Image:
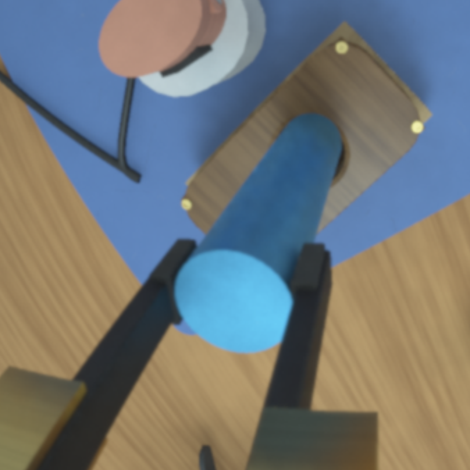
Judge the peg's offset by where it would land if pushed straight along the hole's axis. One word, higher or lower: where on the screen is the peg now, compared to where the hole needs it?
higher

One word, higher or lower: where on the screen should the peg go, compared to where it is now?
lower

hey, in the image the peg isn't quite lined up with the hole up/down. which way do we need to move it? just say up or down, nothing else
down

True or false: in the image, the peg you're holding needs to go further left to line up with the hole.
True

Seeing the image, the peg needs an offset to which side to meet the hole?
The left

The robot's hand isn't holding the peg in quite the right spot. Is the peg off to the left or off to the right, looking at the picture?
It's off to the right.

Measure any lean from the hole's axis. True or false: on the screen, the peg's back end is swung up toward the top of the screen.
False

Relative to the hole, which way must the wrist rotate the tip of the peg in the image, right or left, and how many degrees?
Left, 2.9 degrees
